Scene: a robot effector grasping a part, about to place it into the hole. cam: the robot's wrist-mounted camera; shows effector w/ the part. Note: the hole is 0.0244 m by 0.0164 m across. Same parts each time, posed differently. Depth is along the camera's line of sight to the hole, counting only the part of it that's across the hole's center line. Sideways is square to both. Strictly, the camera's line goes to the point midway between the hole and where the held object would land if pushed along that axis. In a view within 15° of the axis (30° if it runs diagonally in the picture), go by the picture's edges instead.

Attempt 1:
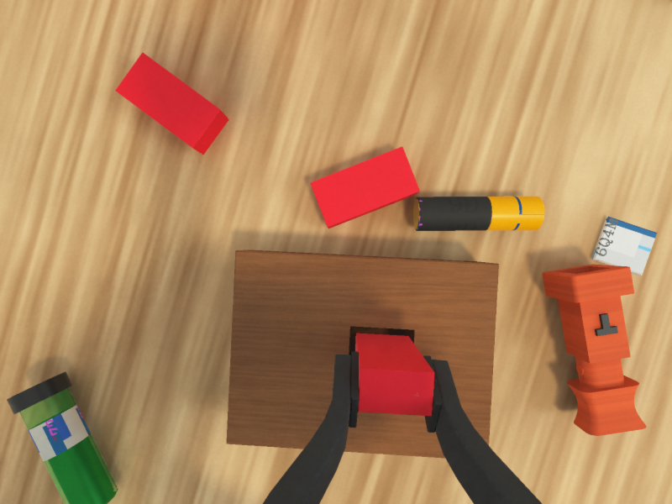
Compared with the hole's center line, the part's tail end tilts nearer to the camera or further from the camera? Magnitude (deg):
0°

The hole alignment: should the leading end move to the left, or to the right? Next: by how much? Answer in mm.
0.0 mm

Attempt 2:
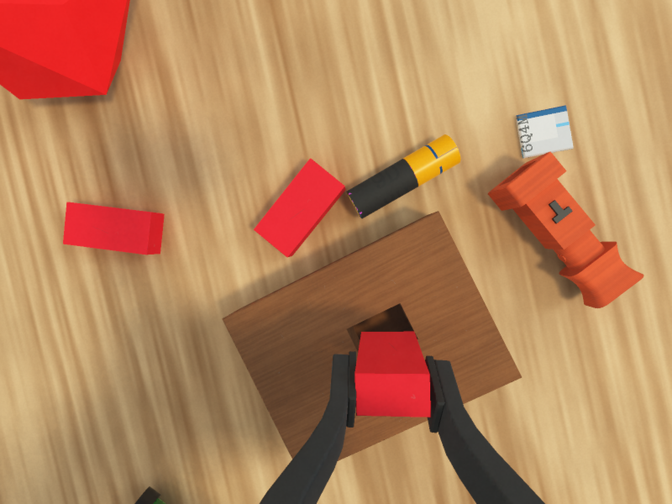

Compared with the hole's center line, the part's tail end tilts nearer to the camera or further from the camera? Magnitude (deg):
1° further

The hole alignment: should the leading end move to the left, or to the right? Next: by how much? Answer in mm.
1.1 mm left

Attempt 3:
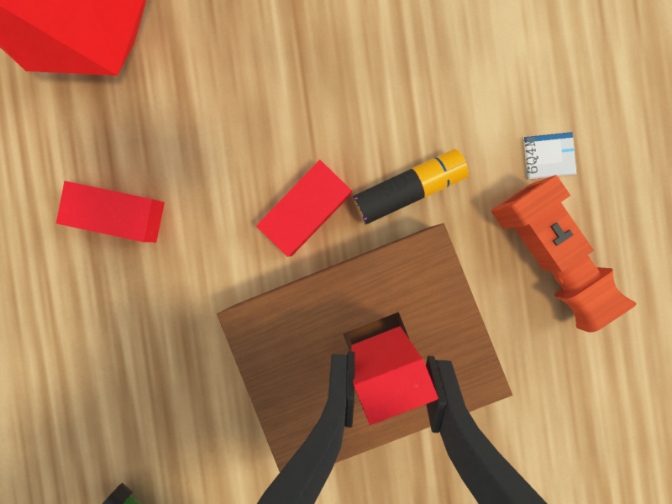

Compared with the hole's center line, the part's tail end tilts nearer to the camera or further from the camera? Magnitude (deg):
0°

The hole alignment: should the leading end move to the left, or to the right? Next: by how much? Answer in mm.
0.2 mm left

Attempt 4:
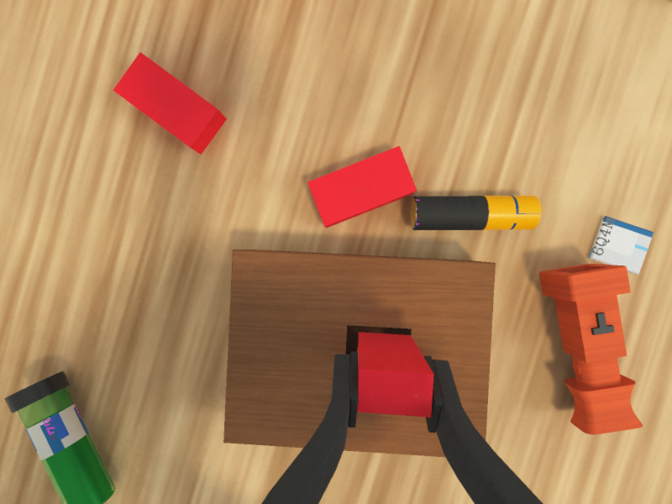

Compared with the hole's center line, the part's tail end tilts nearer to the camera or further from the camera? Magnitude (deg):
0°

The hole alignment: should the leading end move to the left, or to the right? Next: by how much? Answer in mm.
2.0 mm left

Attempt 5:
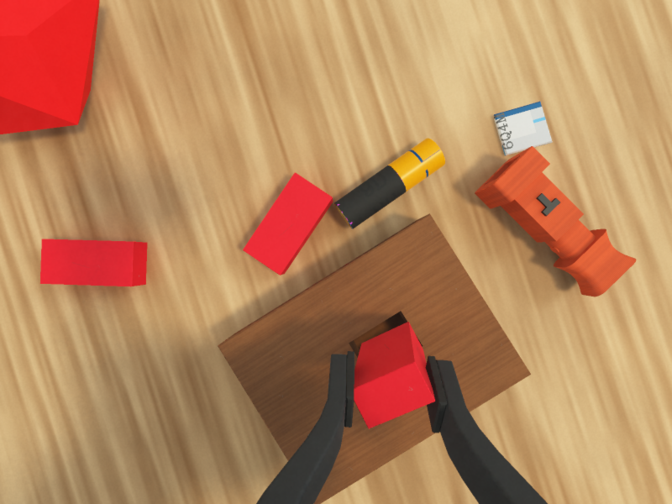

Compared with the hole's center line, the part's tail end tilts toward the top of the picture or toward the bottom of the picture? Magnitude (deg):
5° down

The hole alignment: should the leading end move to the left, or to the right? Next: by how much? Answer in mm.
1.6 mm left

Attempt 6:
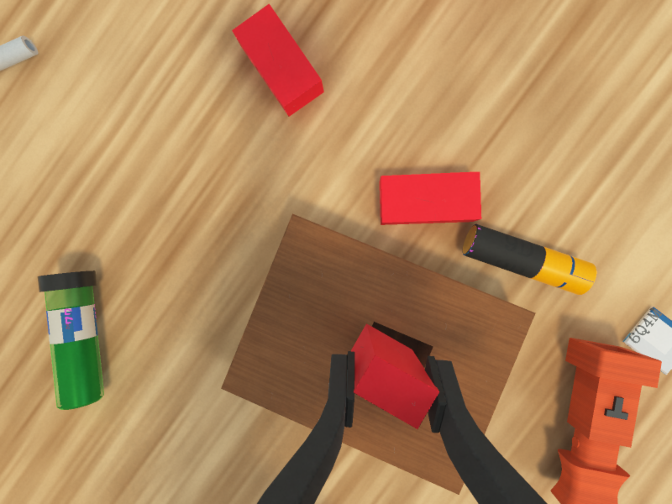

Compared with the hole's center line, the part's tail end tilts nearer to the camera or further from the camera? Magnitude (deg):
2° further

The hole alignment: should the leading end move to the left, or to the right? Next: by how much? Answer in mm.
4.6 mm right

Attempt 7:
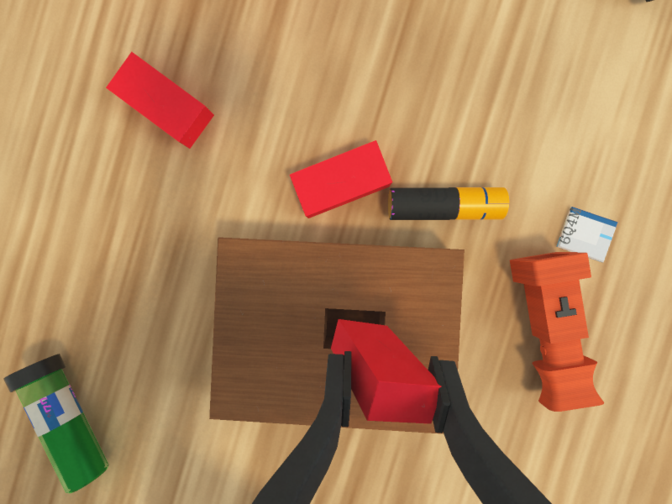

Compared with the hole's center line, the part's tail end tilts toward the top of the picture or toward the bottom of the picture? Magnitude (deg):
12° down

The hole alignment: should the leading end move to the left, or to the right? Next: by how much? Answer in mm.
1.6 mm left

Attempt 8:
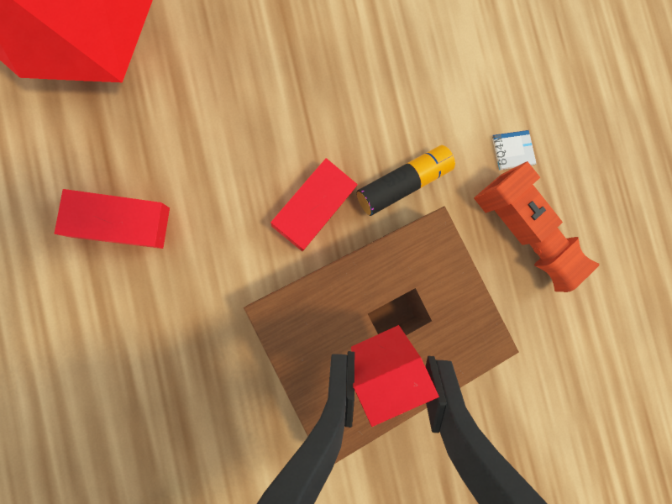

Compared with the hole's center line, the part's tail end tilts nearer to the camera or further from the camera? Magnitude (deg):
6° nearer

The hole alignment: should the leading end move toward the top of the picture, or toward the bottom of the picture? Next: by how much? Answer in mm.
15.0 mm up
